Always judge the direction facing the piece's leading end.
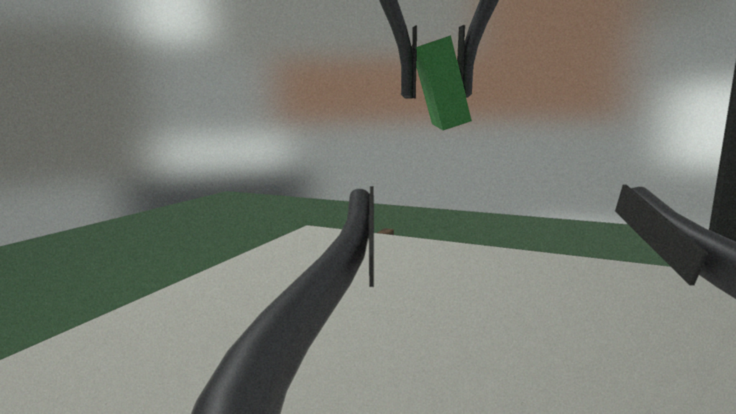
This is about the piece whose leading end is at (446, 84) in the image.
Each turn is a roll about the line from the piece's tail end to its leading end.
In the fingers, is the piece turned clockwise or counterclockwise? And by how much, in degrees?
Counterclockwise, 17°

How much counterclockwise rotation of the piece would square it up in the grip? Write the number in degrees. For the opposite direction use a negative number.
-17
